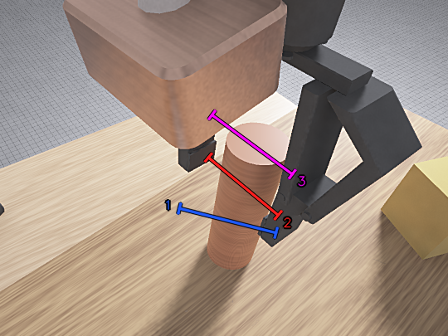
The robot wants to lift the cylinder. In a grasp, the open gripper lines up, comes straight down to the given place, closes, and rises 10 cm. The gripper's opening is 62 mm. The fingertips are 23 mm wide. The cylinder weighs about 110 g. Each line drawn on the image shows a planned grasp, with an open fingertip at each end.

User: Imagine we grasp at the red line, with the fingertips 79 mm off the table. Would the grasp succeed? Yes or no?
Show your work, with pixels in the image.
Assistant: Open fingertips: (208, 157) and (278, 215)
Way in: clear.
The fingers overlap it by 31 mm from their tips.
Width at the pads: 36 mm
Once gripped, the pads press on it head-on.
Weight: about 110 g
Center of mass: (241, 205), 7 mm horizontally from the middle of where it's gripped
The pads can hold that.
Answer: Yes
